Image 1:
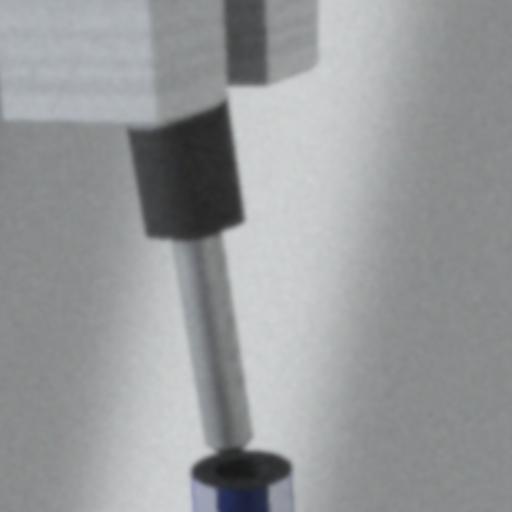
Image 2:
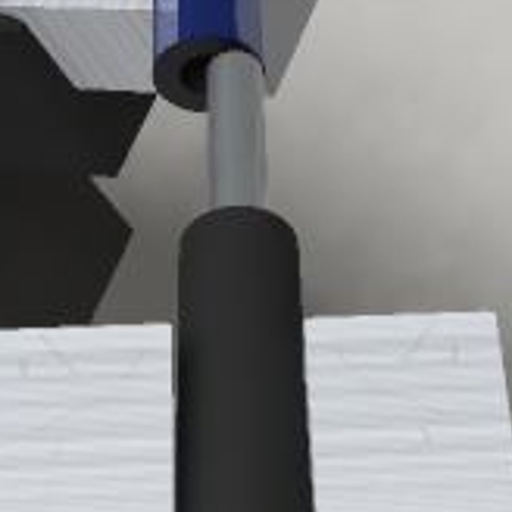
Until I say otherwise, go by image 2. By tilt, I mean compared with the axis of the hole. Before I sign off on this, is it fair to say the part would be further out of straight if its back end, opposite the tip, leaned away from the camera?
No

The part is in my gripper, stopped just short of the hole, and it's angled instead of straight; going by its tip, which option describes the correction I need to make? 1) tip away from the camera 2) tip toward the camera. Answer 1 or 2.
2

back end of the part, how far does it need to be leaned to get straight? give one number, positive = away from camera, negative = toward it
+6°

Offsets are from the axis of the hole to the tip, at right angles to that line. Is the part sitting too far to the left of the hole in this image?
No

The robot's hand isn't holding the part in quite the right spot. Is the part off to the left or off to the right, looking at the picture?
It's off to the right.

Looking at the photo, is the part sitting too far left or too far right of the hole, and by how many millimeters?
Too far right, 1.9 mm

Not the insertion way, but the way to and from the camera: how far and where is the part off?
1.7 mm too close to the camera
